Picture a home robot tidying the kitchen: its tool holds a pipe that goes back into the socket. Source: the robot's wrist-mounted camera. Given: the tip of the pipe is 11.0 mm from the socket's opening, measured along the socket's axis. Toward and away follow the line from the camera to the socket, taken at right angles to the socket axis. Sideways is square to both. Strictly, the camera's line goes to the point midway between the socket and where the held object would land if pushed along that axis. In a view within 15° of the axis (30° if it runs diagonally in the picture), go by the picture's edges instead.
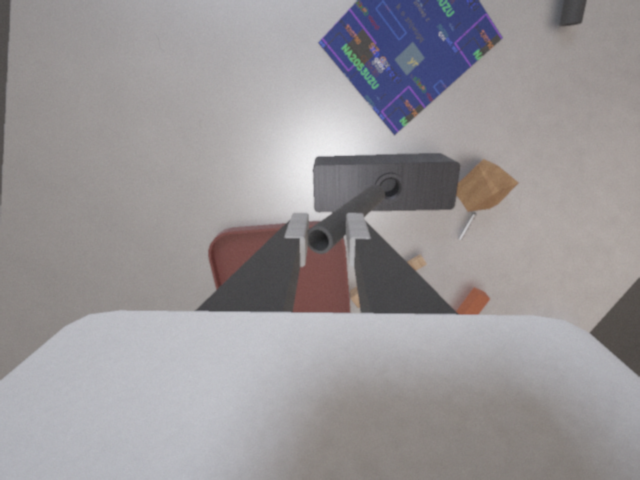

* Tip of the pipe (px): (375, 194)
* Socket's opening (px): (390, 188)
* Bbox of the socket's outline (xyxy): [380, 179, 399, 197]
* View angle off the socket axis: 17.9 degrees
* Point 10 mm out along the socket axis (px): (392, 192)
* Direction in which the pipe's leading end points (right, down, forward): [0.39, -0.32, 0.86]
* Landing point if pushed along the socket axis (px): (373, 190)
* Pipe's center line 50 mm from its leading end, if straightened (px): (386, 218)
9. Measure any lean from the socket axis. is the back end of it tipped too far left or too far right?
left
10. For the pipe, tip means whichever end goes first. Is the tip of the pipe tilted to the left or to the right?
The tip is tilted to the right.
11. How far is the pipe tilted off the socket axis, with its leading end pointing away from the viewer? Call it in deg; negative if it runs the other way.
14.0
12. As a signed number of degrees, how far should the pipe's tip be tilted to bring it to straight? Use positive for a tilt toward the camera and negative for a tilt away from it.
+14.0°
